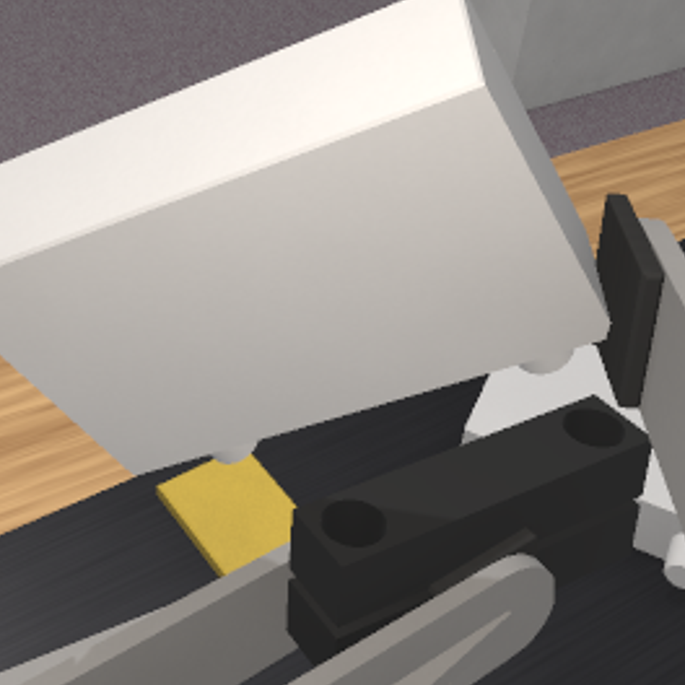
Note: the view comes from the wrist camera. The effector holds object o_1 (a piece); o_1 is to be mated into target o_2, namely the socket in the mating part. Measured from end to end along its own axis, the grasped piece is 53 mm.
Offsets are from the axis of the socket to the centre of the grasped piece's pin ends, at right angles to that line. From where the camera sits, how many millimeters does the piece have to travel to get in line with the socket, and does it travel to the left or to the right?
13.5 mm, to the right
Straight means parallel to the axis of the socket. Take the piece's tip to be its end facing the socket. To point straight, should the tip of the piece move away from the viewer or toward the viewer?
toward
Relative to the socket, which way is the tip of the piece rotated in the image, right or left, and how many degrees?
Right, 24 degrees
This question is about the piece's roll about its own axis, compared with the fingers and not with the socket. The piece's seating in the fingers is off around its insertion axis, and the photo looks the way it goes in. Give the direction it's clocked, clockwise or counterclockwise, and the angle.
counterclockwise, 5°
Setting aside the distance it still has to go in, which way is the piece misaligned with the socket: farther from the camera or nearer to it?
Nearer
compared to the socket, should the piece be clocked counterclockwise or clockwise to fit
counterclockwise
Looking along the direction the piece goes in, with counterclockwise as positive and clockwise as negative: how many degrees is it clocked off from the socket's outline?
-33°
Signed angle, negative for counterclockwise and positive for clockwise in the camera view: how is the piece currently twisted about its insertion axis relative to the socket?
33°
